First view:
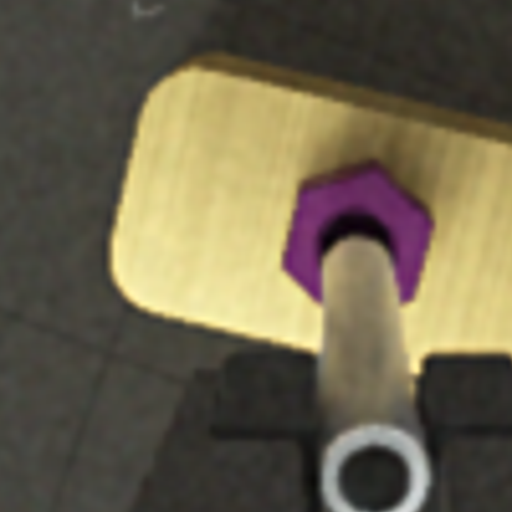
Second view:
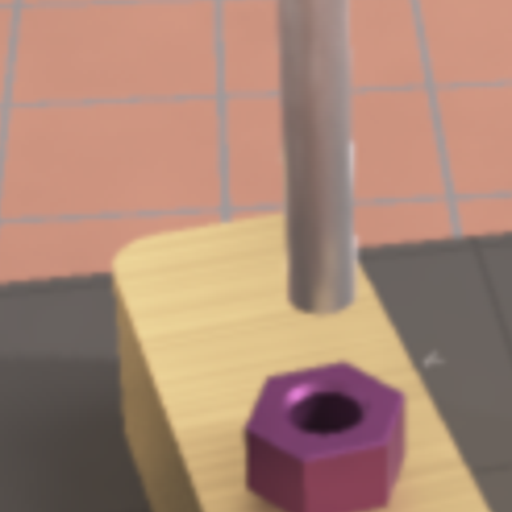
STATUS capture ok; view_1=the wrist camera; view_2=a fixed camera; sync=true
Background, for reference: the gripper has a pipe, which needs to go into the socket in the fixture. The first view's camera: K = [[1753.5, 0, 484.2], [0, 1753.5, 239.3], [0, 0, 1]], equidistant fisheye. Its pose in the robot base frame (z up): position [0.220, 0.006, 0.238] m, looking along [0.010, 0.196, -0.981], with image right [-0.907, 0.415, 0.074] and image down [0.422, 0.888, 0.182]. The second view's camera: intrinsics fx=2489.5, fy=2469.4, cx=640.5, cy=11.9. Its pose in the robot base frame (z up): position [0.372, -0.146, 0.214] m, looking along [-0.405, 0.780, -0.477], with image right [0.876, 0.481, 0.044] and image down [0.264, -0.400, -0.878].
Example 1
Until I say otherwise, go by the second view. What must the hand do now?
It's lined up and straight, so guide it straight in.
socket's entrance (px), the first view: [357, 247]
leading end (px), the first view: [357, 272]
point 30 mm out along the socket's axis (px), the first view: [358, 302]
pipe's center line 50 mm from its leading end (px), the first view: [367, 395]
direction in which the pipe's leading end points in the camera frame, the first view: [-0.09, -0.18, 0.98]
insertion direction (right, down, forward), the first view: [-0.07, -0.18, 0.98]
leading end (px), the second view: [321, 295]
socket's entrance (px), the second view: [325, 407]
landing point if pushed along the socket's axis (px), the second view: [324, 407]
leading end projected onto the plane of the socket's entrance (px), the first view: [357, 245]
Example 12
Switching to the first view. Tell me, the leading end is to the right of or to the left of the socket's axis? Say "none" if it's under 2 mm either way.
none
